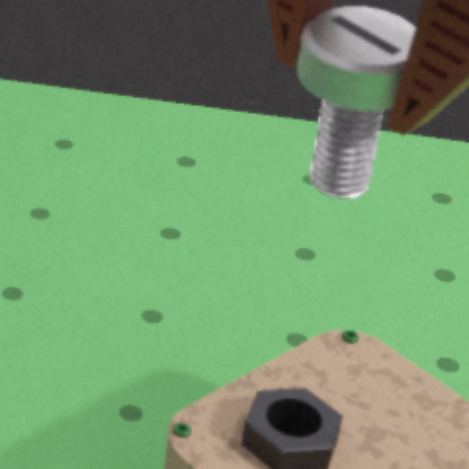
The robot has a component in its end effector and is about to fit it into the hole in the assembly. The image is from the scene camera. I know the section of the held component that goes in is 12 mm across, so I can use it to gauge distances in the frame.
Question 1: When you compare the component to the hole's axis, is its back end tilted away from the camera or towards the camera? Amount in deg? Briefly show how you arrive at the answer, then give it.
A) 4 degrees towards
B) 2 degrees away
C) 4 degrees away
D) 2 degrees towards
If it were straight, the component would be seen about 57° from end-on
It's seen about 53° from end-on
Its back end leans 57 - 53 = 4° towards the camera, so its bottom points away from the camera
Answer: A
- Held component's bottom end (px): (338, 182)
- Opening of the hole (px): (294, 417)
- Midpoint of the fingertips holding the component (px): (351, 89)
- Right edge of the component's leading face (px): (368, 187)
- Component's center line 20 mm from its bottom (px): (353, 100)
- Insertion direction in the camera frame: [-0.01, 0.84, 0.54]
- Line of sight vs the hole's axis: 48 degrees
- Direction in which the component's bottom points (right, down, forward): [0.01, 0.81, 0.58]
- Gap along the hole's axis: 64.6 mm
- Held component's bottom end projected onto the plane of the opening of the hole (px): (297, 419)
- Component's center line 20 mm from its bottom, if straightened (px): (353, 97)
